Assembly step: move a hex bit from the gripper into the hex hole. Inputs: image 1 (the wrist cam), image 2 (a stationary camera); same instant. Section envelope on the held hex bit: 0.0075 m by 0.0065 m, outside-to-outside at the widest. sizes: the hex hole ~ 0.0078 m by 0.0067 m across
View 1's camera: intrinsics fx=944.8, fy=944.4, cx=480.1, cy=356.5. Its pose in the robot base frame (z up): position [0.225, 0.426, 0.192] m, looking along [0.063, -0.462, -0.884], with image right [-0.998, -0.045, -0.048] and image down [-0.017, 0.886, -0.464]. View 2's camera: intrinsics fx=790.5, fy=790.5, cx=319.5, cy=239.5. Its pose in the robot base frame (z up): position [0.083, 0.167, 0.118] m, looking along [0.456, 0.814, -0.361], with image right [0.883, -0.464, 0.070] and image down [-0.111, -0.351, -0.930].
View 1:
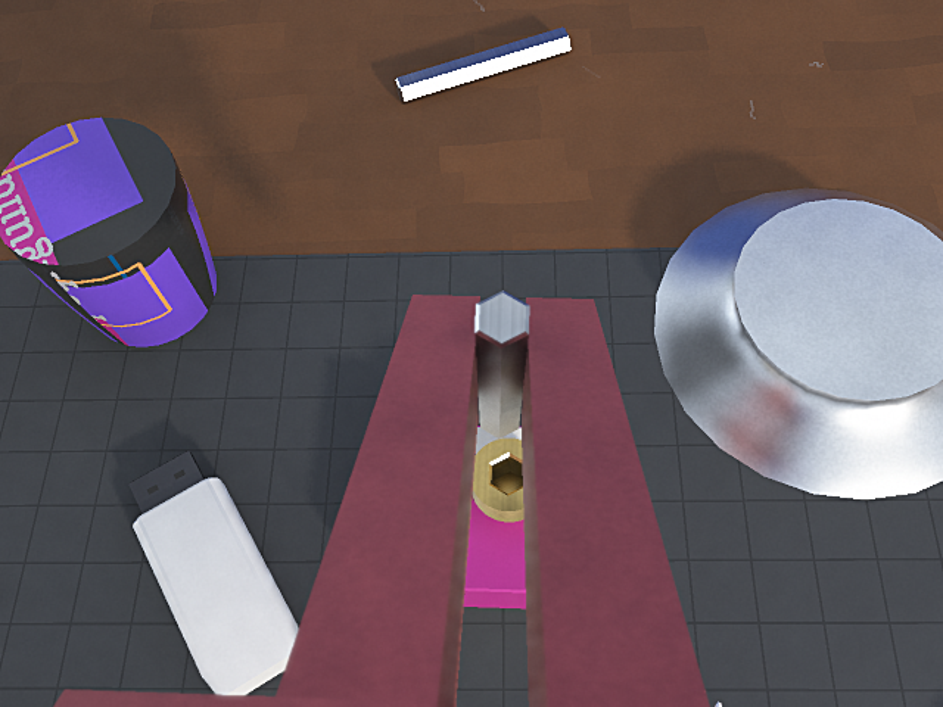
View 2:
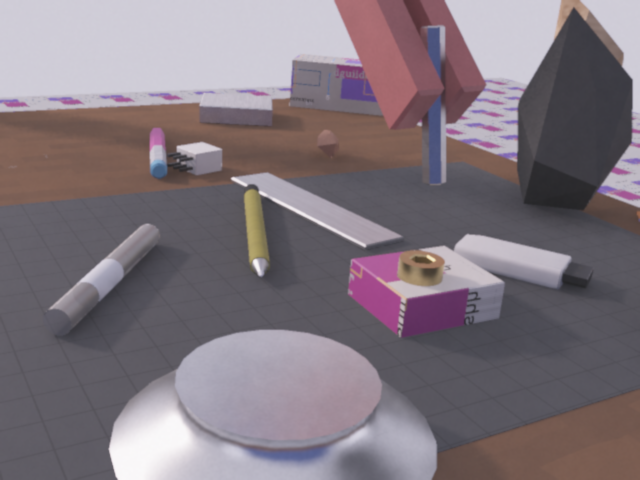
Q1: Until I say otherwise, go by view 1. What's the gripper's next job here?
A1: Tilt the hex bit's upper end 10° away from the camera, pivoting on its tip. Move the hex bit 0.9 mm right. Then guide it straight in.
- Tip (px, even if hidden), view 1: (499, 418)
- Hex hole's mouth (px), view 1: (508, 473)
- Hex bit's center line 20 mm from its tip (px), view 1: (500, 384)
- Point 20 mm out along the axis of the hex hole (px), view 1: (506, 433)
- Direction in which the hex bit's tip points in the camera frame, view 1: [0.01, 0.31, 0.95]
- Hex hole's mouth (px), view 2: (422, 259)
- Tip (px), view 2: (434, 183)
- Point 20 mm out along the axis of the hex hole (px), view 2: (429, 201)
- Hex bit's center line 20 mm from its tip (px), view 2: (433, 120)
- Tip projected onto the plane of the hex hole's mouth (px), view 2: (424, 258)
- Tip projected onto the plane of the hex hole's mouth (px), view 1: (503, 472)
